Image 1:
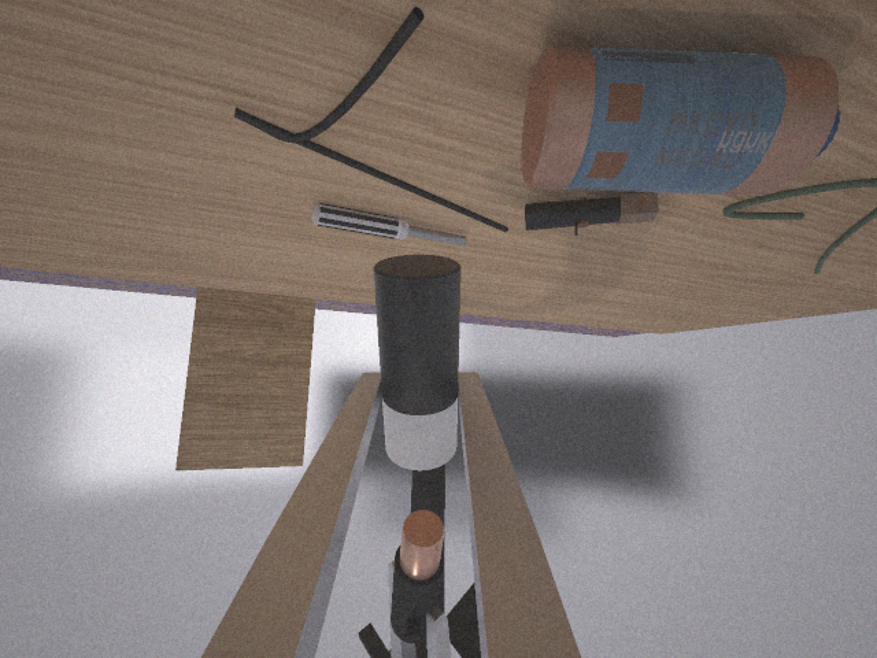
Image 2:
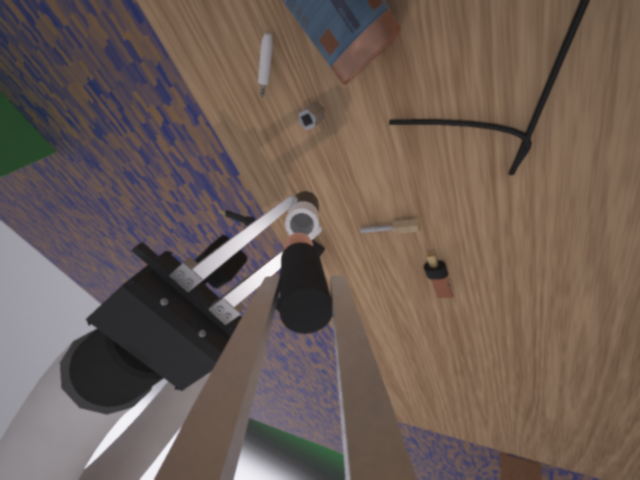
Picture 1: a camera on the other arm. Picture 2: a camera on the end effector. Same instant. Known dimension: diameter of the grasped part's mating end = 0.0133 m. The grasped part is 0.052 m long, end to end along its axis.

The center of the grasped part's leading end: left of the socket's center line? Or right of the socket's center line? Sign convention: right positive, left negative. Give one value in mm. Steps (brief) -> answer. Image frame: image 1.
Tip at (423,527), socket at (421,445)
Gap along the axis ≈ 32.5 mm
Pushed straight in, it lands at (421,445)
Its miss has a component of 0.2 px right
Scale that way ≈ 3.6 px/mm
Offset = 0.2 / 3.6 = 0.1 mm
Answer: 0.1

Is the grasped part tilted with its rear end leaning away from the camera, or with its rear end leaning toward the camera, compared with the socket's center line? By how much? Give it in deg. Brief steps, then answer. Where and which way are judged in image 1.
Tip at (423,527)
50 mm back along its center line: (413,613)
If it were straight, that would be at (425,624)
The difference has a component of 10.8 px away from the camera
At about 2.93 px/mm, that's 10.8 / 2.93 = 3.7 mm
Its rear end leans asin(3.7 / 50) = 4° that way, so its tip points toward the camera
Answer: Away, 4°

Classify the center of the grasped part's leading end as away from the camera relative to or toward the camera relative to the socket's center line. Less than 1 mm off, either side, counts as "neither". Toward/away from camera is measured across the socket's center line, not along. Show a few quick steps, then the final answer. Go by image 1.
Image 1: tip at (423,527), socket at (421,445)
Image 2: tip at (298,245), socket at (301,224)
Let g be the gap along the axis, d the offset away from image 1's camera, and s the offset to the right in image 1
s ≈ 0.1 mm
In image 1 it looks 24.6 mm out along the axis: 0.76 g - 0.65 d = 24.6
In image 2 it looks 0.0 mm across the axis (right is positive): 0.68 d - 0.74 s = 0.0
Solving: g = 32.5 mm, d = 0.1 mm
Answer: neither

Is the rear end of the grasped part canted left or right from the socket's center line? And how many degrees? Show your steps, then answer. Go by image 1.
Tip at (423,527)
50 mm back along its center line: (413,613)
If it were straight, that would be at (425,624)
The difference has a component of 12.1 px left
At about 2.73 px/mm, that's 12.1 / 2.73 = 4.4 mm
Its rear end leans asin(4.4 / 50) = 5° that way, so its tip points right
Answer: Left, 5°
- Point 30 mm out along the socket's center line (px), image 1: (423,522)
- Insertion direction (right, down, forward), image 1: [0.00, -0.91, -0.41]
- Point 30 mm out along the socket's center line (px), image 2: (298,243)
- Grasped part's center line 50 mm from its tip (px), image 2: (306,307)
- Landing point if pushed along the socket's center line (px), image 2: (302,224)

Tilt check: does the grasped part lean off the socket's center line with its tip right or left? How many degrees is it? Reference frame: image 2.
Left, 7°

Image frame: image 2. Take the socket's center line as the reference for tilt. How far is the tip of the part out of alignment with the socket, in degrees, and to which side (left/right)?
7 degrees, left

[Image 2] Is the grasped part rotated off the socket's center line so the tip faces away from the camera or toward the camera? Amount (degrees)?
0°

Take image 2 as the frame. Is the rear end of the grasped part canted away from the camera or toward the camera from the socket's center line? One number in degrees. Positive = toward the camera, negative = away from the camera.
0
